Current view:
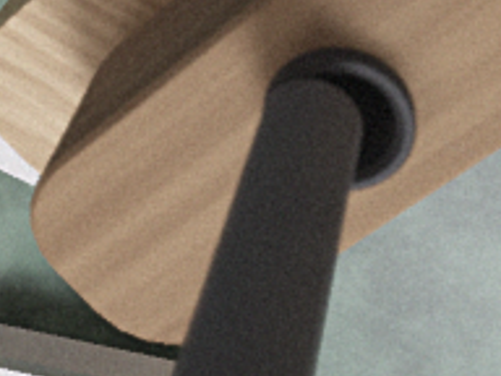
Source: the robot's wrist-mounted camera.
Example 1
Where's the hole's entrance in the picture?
[337, 127]
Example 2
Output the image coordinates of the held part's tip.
[311, 121]
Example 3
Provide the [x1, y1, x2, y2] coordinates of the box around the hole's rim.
[279, 75, 397, 177]
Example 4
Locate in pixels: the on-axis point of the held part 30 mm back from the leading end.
[259, 317]
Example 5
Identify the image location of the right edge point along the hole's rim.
[396, 134]
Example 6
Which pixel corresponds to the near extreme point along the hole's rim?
[342, 75]
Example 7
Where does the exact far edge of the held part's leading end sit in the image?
[309, 161]
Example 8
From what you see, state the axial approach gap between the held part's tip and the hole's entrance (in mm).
2 mm
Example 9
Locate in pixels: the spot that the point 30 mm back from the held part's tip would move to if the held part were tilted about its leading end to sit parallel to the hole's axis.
[293, 297]
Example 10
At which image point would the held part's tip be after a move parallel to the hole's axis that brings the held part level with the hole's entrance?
[312, 112]
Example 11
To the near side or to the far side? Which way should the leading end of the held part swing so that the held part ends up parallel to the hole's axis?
Far side
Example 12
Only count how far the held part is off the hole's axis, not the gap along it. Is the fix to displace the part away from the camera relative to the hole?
Yes
